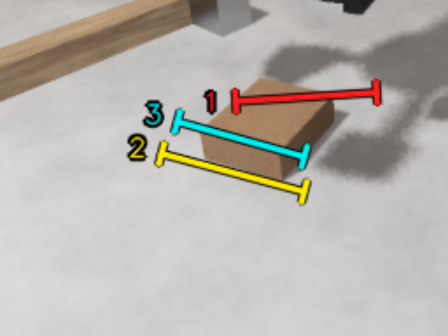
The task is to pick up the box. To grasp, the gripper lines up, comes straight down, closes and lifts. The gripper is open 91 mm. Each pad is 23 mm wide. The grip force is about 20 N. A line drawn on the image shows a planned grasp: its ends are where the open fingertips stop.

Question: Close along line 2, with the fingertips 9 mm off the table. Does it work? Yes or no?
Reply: No
